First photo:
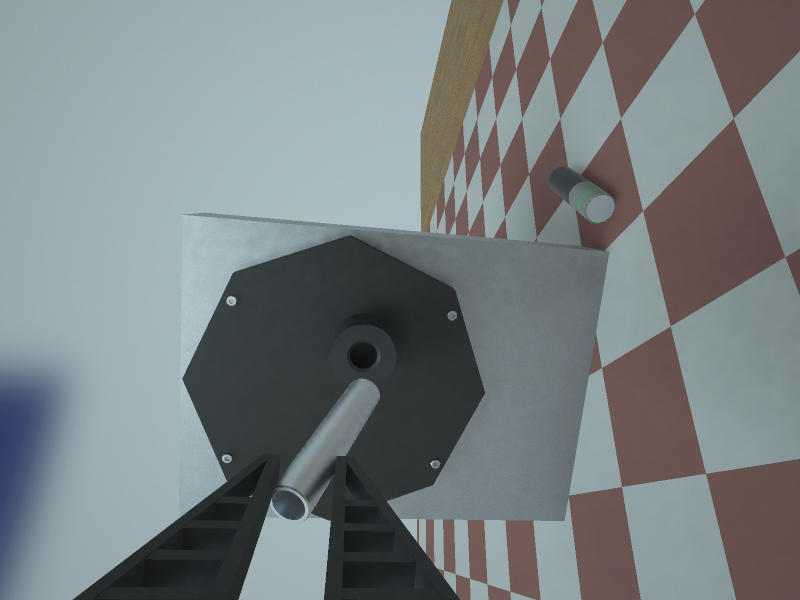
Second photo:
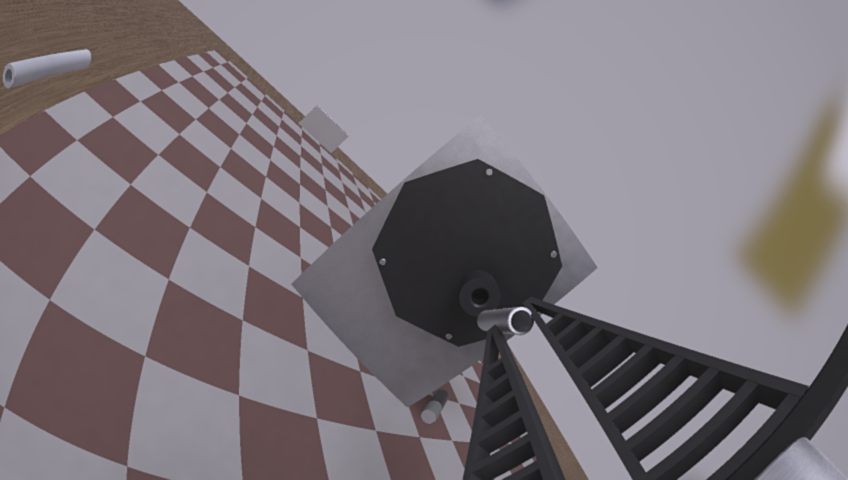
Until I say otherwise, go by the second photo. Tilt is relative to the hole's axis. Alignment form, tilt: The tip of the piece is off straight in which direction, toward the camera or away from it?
The tip is off straight by 19° away from the camera.

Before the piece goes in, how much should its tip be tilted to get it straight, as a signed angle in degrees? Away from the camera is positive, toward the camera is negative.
-19°

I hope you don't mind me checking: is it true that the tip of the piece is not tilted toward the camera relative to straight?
Yes

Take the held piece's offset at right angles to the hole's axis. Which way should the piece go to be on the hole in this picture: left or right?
left

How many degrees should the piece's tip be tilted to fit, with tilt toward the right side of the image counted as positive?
14°

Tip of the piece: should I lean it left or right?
Right.

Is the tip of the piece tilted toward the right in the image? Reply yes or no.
no
